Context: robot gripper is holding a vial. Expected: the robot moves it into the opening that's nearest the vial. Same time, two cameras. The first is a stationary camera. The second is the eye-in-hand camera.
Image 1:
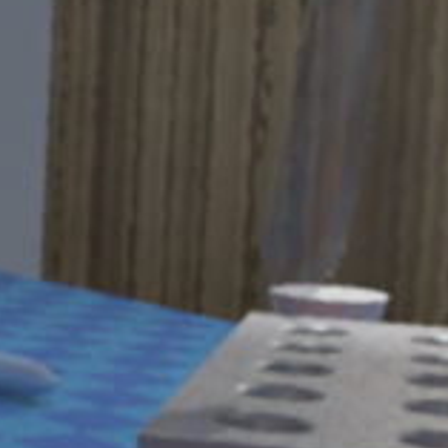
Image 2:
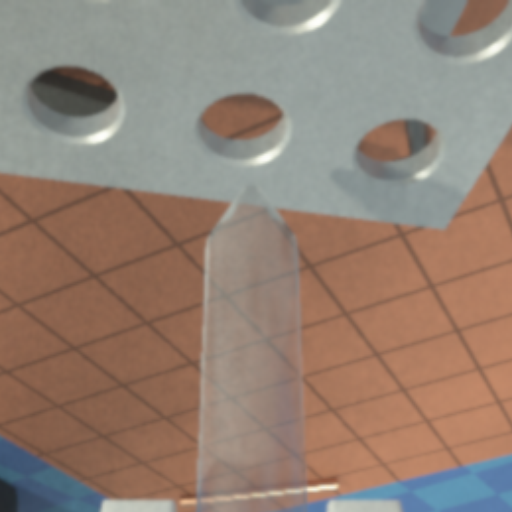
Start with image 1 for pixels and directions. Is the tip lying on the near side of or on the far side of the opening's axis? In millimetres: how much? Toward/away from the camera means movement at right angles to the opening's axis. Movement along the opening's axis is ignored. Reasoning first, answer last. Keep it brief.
Image 1: tip at (287, 318), opening at (281, 392)
Image 2: tip at (252, 193), opening at (243, 131)
Let g be the gap along the axis, d the offset away from image 1's camera, and s the offset to the right in image 1
s ≈ 0.4 mm
In image 1 it looks 13.6 mm out along the axis: 0.98 g + 0.18 d = 13.6
In image 2 it looks 0.8 mm across the axis (right is positive): -0.98 d + 0.2 s = 0.8
Solving: g = 14.0 mm, d = -0.7 mm
Answer: 0.7 mm to the near side
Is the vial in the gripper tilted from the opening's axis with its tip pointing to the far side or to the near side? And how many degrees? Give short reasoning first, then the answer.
If it were straight, the vial would be seen about 82° from end-on
It's seen about 87° from end-on
Its back end leans 87 - 82 = 5° to the far side, so its tip points to the near side
Answer: 5° to the near side
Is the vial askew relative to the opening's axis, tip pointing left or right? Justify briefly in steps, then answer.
Tip at (287, 318)
50 mm back along its center line: (342, 48)
If it were straight, that would be at (305, 43)
The difference has a component of 37.4 px right
At about 5.74 px/mm, that's 37.4 / 5.74 = 6.5 mm
Its back end leans asin(6.5 / 50) = 7° that way, so its tip points left
Answer: left
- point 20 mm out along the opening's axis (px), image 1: (287, 285)
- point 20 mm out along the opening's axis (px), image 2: (248, 223)
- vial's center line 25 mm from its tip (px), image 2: (252, 305)
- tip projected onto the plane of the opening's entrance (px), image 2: (248, 130)
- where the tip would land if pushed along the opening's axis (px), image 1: (283, 393)
